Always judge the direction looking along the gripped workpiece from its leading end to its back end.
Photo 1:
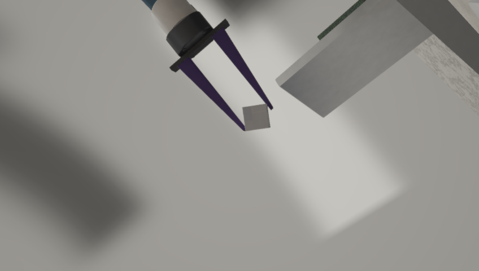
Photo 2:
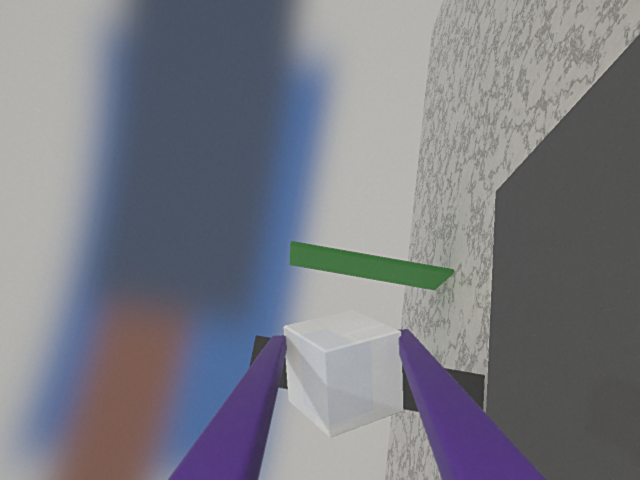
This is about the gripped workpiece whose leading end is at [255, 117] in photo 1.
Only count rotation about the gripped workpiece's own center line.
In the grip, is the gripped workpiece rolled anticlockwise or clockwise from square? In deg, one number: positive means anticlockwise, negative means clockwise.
-31
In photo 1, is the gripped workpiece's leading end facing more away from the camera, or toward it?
Toward
